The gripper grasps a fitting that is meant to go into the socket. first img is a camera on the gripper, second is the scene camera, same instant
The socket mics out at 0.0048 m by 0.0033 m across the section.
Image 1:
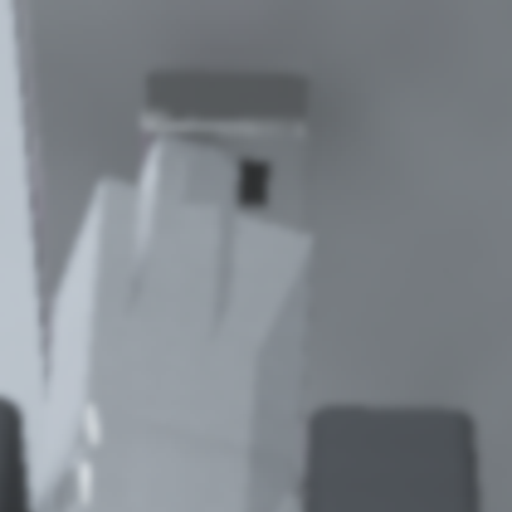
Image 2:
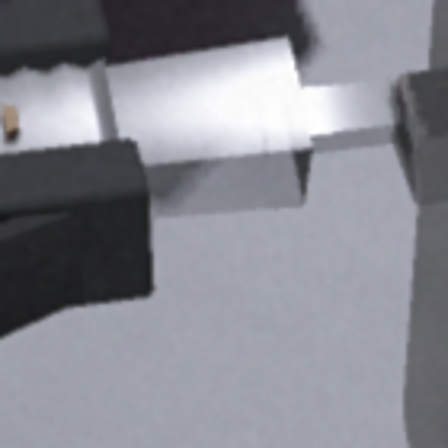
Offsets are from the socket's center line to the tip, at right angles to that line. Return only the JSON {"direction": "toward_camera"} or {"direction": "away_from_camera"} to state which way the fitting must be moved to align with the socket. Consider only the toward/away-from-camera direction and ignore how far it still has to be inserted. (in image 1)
{"direction": "away_from_camera"}
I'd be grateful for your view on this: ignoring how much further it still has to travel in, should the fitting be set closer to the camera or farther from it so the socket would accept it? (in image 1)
farther
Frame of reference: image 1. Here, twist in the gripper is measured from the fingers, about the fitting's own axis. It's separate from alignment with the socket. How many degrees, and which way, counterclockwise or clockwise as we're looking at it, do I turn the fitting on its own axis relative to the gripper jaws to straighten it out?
18 degrees counterclockwise
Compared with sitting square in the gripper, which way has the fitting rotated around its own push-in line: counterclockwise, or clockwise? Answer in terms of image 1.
It has rotated clockwise, by 18 degrees.
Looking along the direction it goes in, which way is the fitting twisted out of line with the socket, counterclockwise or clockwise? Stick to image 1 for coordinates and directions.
It's twisted 18° clockwise out of line.
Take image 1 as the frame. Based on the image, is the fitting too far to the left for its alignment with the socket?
Yes
